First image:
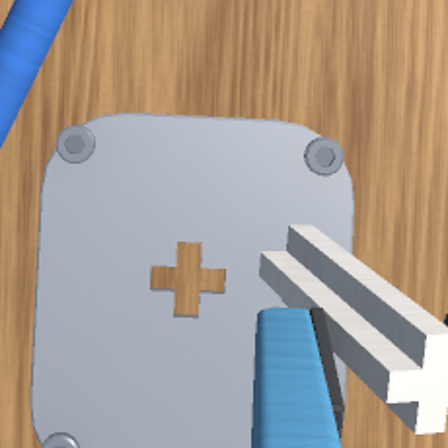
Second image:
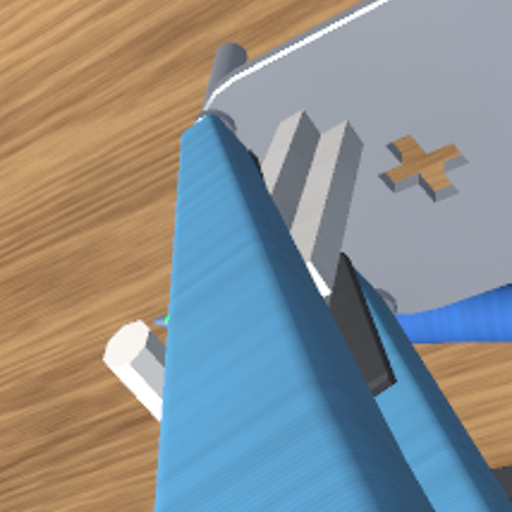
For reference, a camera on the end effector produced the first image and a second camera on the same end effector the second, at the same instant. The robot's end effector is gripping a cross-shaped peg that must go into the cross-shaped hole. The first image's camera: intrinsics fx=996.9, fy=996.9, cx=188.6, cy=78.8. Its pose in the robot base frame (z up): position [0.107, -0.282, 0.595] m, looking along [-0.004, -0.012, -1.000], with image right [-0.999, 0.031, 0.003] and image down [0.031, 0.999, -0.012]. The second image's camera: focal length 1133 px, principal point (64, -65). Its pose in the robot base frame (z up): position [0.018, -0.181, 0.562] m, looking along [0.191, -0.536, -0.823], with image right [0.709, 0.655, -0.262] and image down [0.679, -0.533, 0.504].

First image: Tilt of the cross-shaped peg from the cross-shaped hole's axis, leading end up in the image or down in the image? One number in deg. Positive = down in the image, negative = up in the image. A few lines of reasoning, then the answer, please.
Leading end at (296, 262)
30 mm back along its center line: (390, 344)
If it were straight, that would be at (323, 304)
The difference has a component of 43.1 px down in the image
At about 8.15 px/mm, that's 43.1 / 8.15 = 5.3 mm
Its tail end leans asin(5.3 / 30) = 10° that way, so its leading end points up in the image
=> -10
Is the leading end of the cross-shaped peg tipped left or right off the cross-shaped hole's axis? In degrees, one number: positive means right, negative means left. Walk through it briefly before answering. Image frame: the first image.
Leading end at (296, 262)
30 mm back along its center line: (390, 344)
If it were straight, that would be at (323, 304)
The difference has a component of 68.8 px right
At about 8.12 px/mm, that's 68.8 / 8.12 = 8.5 mm
Its tail end leans asin(8.5 / 30) = 16° that way, so its leading end points left
=> -16
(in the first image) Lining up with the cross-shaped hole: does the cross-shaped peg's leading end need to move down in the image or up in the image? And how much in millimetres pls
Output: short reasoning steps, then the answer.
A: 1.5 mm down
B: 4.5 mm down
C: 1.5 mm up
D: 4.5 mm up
Leading end at (296, 262), cross-shaped hole at (187, 279)
Gap along the axis ≈ 10.2 mm
Pushed straight in, it lands at (289, 251)
Its miss has a component of 27.9 px up in the image
Scale that way ≈ 6.17 px/mm
Offset = 27.9 / 6.17 = 4.5 mm
=> B
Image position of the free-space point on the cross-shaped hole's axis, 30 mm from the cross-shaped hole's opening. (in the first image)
(188, 322)
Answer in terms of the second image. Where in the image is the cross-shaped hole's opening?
(422, 169)
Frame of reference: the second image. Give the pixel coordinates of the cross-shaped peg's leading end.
(317, 152)
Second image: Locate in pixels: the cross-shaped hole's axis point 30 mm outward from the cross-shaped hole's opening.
(422, 337)
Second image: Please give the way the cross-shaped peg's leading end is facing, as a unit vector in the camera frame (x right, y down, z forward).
[0.32, -0.19, 0.93]
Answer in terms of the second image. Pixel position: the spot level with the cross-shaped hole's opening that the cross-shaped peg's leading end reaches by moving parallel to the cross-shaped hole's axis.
(322, 105)
